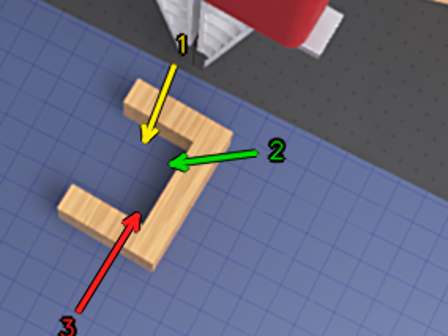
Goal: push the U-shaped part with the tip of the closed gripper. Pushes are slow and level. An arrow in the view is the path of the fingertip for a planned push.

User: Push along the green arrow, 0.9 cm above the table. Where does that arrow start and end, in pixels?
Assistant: From (255, 153) to (172, 163)

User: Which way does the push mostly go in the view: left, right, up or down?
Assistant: left

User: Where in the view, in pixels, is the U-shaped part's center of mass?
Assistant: (156, 182)

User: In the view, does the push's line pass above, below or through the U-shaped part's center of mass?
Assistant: Above it

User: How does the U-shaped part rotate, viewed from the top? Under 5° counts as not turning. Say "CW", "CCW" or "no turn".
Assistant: CCW
